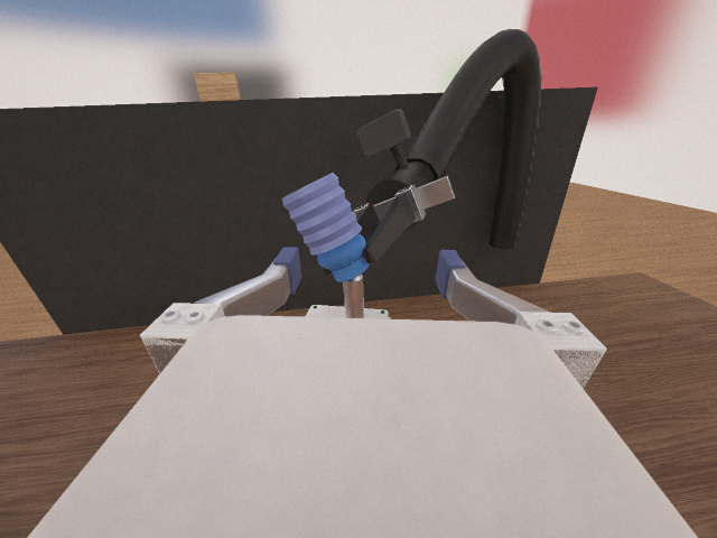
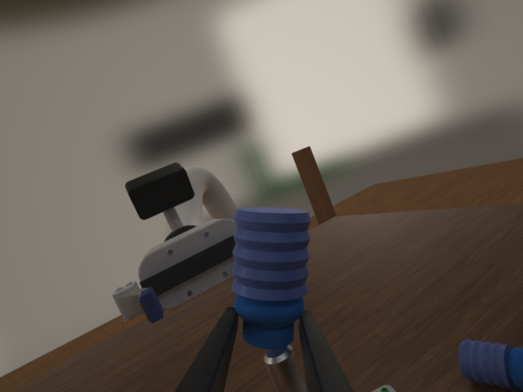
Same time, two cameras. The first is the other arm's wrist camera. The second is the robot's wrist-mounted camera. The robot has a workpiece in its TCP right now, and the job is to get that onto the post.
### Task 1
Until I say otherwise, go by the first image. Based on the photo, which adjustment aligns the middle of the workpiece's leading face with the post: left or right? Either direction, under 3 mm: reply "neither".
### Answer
neither
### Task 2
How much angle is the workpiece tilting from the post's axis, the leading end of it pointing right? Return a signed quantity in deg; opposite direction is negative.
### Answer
23
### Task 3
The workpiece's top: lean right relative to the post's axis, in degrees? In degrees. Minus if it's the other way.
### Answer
-23
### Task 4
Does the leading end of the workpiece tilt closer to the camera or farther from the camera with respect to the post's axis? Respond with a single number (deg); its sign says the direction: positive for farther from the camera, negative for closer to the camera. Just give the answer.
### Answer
-7
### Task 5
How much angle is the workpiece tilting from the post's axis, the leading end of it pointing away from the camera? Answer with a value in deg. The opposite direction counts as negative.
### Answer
-7
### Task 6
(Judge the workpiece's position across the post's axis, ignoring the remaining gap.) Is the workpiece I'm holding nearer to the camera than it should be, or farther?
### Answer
It's nearer than it should be.
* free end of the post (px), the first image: (352, 274)
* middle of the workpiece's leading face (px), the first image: (352, 271)
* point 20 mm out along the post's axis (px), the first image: (351, 250)
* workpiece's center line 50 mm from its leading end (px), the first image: (320, 210)
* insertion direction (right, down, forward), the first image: [0.04, 0.89, 0.46]
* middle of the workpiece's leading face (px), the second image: (267, 337)
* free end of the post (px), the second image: (276, 350)
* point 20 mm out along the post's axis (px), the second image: (262, 315)
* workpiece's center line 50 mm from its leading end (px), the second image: (271, 244)
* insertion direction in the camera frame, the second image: [0.37, 0.93, 0.07]
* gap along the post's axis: 6 mm
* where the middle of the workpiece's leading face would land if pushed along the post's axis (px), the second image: (271, 346)
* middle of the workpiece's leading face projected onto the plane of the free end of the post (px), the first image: (352, 278)
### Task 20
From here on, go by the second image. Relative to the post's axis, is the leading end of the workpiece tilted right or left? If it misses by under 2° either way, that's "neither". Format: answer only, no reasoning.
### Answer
left
